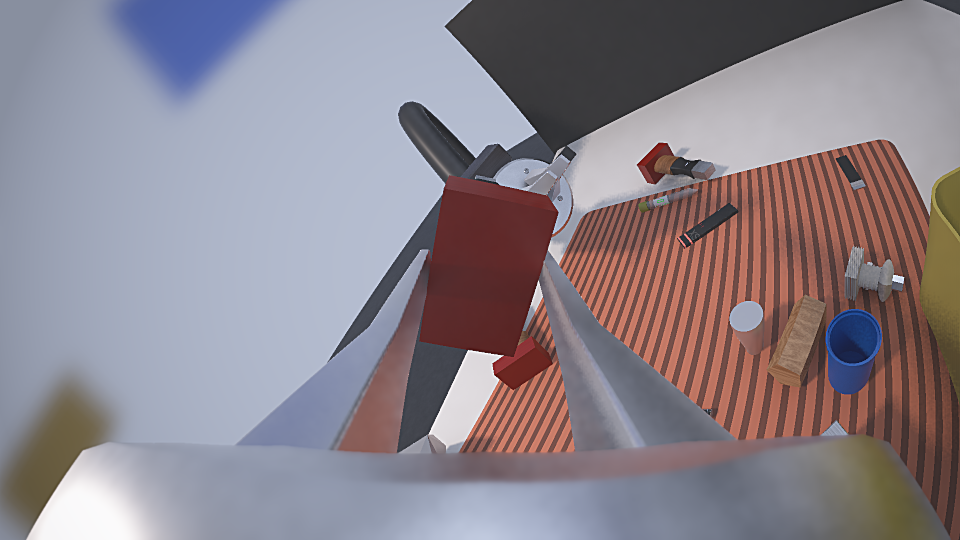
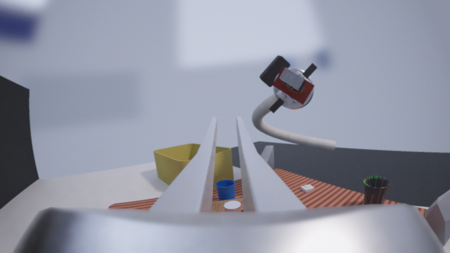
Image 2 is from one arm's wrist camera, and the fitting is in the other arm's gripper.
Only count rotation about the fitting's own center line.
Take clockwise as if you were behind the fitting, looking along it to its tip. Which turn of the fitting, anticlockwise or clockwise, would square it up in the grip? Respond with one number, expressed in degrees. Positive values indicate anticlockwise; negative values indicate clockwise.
13
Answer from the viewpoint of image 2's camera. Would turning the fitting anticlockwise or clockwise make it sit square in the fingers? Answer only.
clockwise
